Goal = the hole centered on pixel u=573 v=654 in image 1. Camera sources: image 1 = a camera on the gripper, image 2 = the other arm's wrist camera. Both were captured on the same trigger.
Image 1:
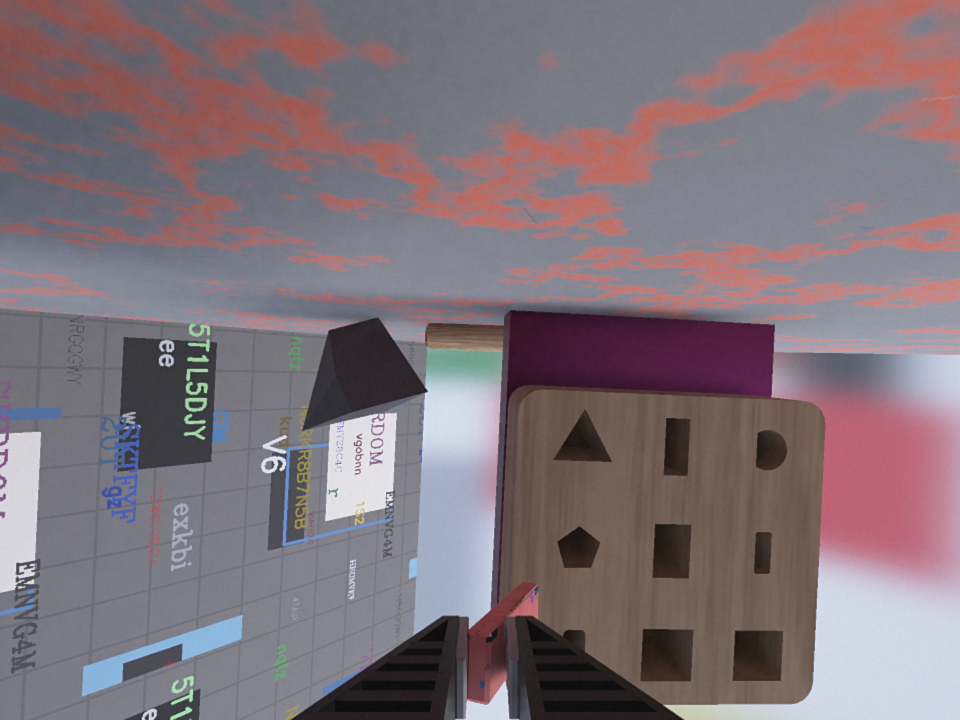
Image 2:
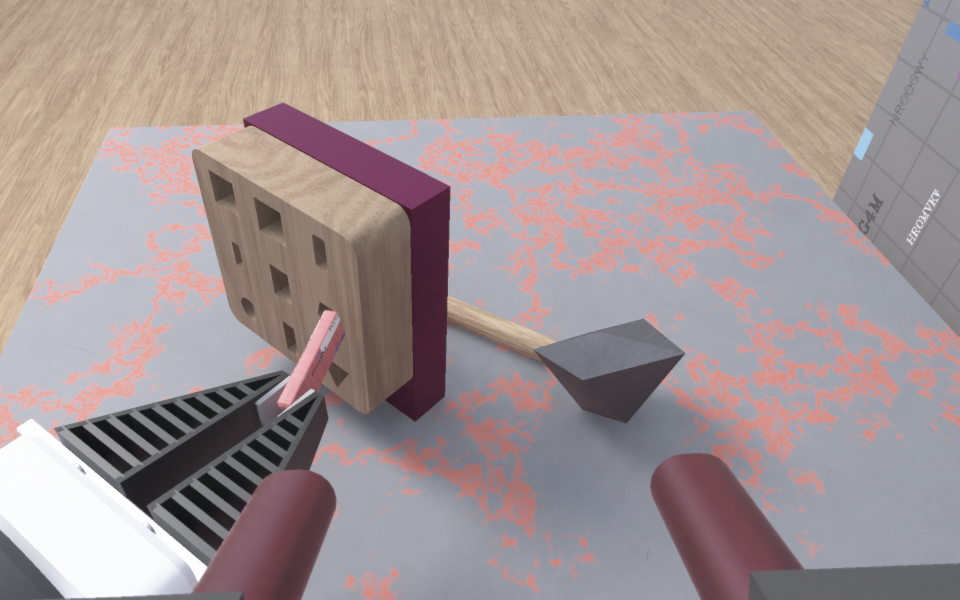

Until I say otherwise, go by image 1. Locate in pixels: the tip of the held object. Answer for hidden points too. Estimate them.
(529, 607)

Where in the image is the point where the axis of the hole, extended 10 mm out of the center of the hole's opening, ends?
(581, 675)

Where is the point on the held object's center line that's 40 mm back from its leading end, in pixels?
(484, 659)

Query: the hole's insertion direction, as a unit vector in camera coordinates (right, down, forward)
[-0.07, 0.00, 1.00]

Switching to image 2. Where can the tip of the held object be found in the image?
(335, 321)

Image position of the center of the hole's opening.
(320, 253)

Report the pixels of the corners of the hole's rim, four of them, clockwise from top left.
(311, 233), (324, 240), (328, 273), (315, 265)

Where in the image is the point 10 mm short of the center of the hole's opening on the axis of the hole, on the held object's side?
(300, 265)

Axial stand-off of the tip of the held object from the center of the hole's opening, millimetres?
9.2 mm

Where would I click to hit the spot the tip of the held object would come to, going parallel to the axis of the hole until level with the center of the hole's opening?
(352, 309)

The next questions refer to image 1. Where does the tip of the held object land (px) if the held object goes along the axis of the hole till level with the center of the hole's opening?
(525, 593)

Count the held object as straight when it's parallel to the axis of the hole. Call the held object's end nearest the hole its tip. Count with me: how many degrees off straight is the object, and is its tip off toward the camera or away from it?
19 degrees, away from the camera.

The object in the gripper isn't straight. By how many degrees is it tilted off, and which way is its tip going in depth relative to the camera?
19°, tip away from the camera

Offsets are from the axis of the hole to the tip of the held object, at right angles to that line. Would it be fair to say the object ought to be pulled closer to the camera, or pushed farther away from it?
pushed

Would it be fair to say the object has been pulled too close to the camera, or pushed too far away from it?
pulled

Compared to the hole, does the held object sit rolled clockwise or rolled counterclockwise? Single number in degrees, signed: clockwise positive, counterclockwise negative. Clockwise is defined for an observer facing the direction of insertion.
-3

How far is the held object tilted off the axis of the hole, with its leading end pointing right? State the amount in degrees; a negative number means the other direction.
+18

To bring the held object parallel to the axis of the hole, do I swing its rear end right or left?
right
